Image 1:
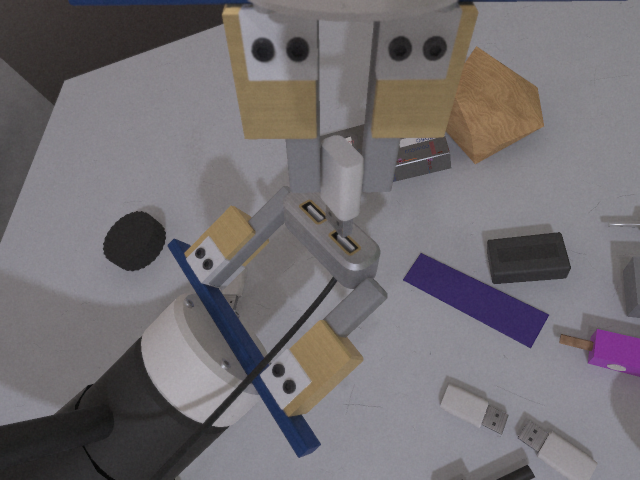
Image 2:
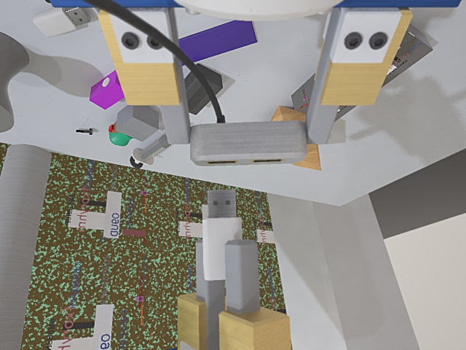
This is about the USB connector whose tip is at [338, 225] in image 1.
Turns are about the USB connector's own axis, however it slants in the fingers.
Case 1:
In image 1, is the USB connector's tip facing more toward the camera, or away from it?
Away

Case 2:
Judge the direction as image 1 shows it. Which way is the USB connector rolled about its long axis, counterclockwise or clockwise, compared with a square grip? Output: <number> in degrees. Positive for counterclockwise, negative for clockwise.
31

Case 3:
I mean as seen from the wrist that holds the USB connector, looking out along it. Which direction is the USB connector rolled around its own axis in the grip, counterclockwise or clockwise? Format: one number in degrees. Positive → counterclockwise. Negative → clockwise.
31

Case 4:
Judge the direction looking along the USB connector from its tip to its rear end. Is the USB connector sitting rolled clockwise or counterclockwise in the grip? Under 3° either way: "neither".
Clockwise

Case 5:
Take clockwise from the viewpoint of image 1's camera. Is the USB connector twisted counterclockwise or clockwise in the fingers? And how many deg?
31° counterclockwise
